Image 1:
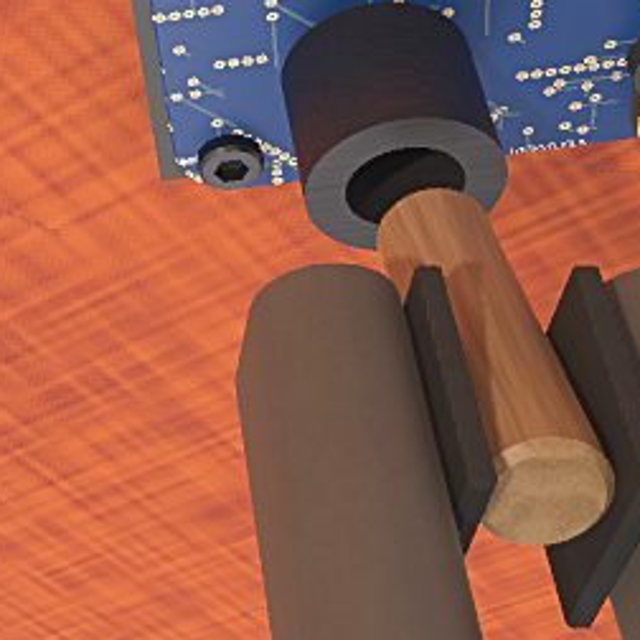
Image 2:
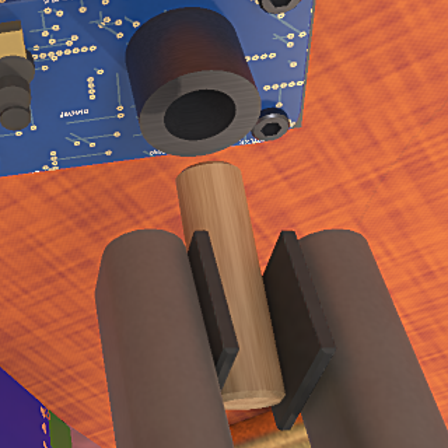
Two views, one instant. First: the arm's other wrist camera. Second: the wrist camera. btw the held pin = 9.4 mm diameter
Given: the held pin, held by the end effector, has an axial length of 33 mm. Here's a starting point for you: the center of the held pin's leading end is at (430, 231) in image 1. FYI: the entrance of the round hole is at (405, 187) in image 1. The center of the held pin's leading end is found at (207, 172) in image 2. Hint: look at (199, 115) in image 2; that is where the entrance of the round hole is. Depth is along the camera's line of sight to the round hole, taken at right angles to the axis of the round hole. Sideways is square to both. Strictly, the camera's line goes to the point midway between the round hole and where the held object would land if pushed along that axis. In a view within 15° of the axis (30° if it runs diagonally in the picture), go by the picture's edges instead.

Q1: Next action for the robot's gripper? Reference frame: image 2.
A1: Swing the held pin's tail end 5.2° right and 16.7° closer to the camera, pivoting on its leading end. Shift the held pin 1.2 mm right and 3.4 mm closer to the camera. Then push it straight in.
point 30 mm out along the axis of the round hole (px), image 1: (481, 482)
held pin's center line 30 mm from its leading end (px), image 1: (534, 471)
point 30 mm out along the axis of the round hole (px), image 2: (248, 281)
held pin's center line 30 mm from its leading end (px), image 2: (244, 381)
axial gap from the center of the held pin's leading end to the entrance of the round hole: 8.2 mm
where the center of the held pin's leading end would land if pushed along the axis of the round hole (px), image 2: (195, 132)
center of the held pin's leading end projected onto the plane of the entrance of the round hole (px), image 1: (411, 159)
